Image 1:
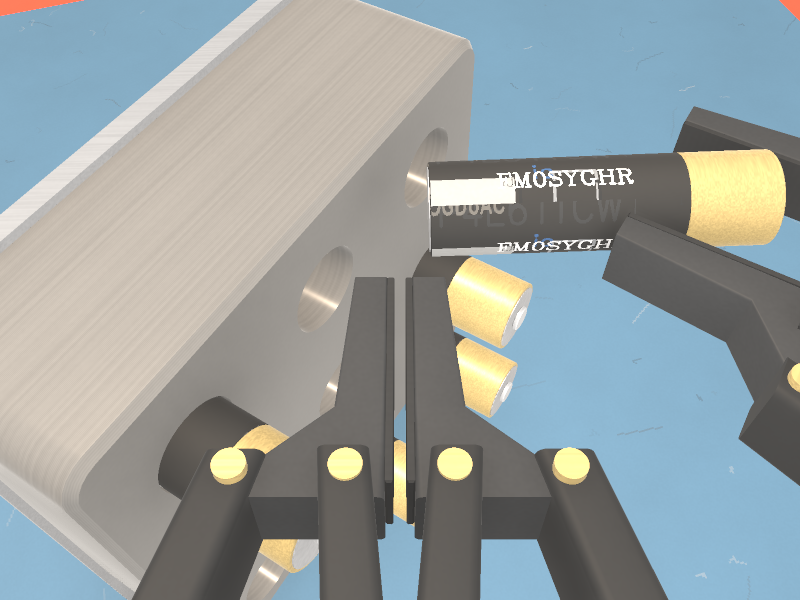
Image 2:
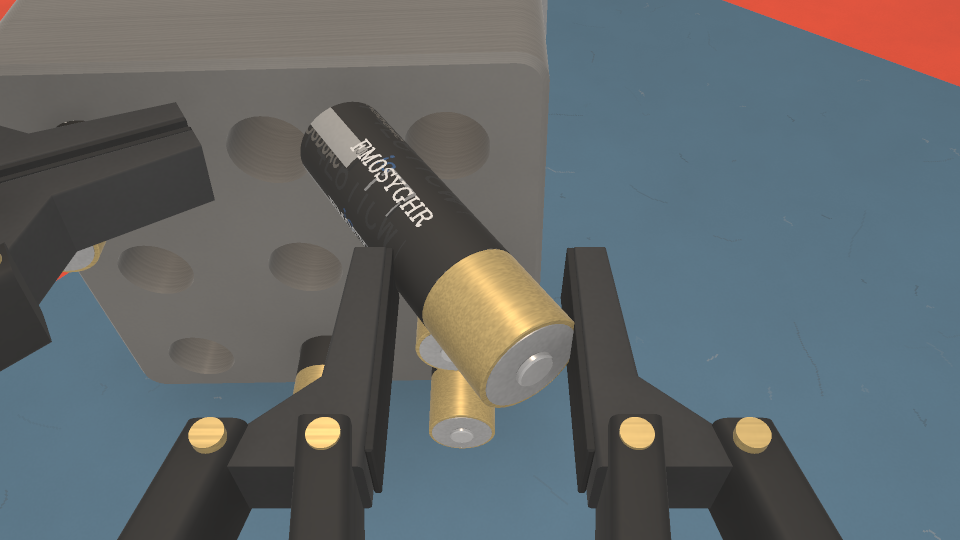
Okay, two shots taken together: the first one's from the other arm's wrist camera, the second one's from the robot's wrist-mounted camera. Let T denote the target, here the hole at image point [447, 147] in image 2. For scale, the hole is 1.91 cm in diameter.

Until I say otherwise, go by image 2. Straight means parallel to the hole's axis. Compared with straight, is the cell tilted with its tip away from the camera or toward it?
It's tilted with its tip away from the camera.
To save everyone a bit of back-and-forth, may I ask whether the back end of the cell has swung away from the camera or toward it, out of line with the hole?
Toward
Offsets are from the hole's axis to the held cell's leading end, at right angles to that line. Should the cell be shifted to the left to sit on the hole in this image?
No
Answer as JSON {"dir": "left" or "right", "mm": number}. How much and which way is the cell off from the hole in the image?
{"dir": "left", "mm": 21.7}
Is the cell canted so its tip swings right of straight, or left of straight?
Left
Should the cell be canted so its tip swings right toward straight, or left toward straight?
Right
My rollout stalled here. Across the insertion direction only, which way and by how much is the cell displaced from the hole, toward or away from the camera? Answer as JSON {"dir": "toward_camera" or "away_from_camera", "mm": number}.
{"dir": "toward_camera", "mm": 7.9}
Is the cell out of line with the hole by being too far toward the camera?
Yes
